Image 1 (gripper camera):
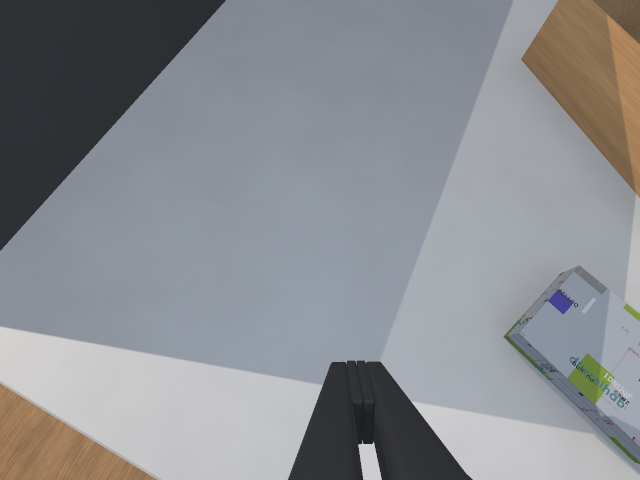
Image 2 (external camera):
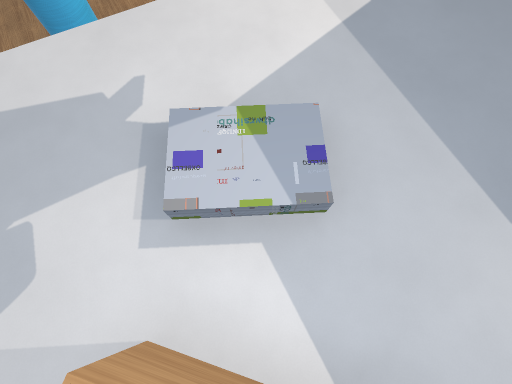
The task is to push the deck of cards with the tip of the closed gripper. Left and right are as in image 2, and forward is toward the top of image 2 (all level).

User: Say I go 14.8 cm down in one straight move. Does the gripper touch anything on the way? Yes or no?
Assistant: Yes
